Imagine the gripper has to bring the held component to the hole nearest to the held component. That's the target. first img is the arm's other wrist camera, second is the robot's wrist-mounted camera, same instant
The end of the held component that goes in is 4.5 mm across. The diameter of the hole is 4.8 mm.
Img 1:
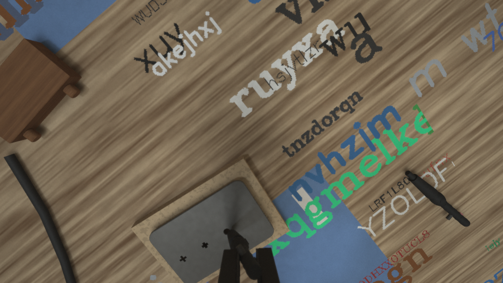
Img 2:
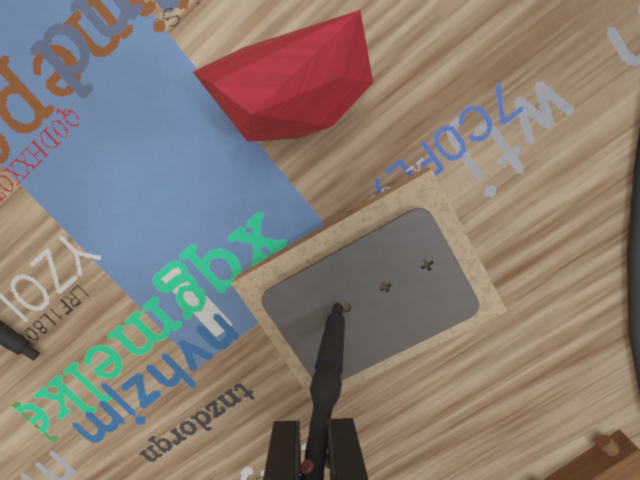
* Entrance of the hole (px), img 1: [226, 231]
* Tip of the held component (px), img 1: [231, 232]
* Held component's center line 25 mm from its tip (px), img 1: [236, 241]
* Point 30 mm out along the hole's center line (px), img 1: [228, 257]
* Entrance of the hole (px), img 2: [345, 307]
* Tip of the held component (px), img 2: [338, 307]
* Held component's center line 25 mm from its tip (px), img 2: [330, 354]
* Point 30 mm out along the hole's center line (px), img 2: [346, 344]
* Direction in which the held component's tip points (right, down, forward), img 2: [0.14, -0.58, 0.81]
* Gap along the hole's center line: 0.9 mm
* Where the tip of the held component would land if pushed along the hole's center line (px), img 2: [338, 306]
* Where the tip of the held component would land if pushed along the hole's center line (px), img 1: [231, 232]
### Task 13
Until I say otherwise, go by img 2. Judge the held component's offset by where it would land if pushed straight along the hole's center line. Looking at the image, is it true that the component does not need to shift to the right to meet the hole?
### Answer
No
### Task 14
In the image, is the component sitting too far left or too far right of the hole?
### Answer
Left
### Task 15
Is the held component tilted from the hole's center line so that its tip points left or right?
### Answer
Right
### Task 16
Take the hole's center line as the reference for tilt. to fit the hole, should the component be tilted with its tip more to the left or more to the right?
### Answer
left
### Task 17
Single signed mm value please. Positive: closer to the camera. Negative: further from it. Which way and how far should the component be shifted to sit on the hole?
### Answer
-0.7
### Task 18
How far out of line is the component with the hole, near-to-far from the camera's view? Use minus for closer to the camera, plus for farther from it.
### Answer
-0.7 mm
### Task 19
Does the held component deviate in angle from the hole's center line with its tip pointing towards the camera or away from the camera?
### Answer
Towards
